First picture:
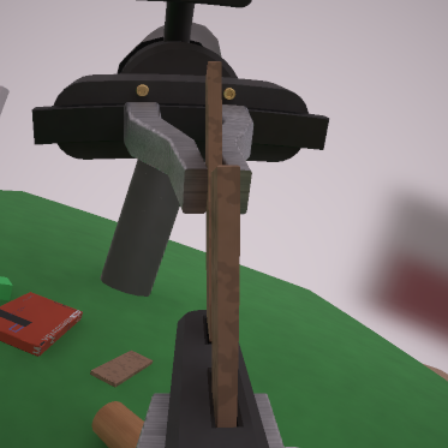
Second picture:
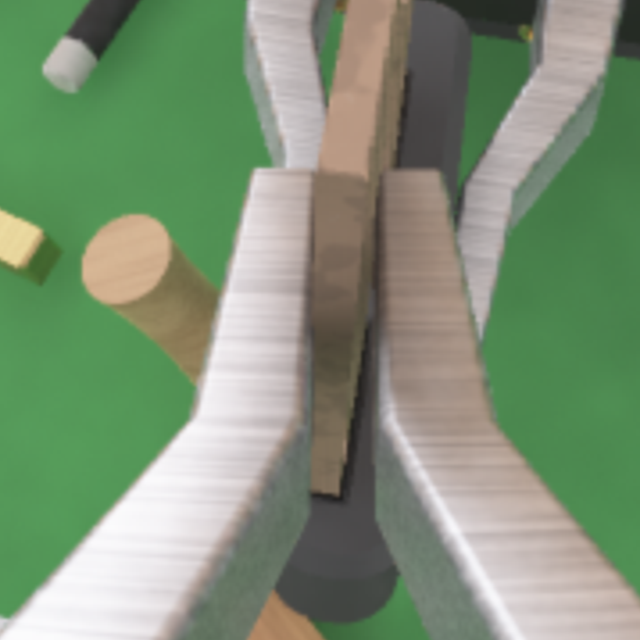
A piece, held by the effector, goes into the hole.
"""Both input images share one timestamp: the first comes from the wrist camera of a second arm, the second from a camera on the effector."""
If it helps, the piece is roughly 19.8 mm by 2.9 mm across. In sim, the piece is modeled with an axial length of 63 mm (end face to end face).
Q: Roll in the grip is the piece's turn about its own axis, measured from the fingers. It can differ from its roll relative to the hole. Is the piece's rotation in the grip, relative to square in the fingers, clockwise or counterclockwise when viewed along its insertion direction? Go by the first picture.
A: Clockwise
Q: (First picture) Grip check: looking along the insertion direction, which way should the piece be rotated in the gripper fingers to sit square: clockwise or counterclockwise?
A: Counterclockwise
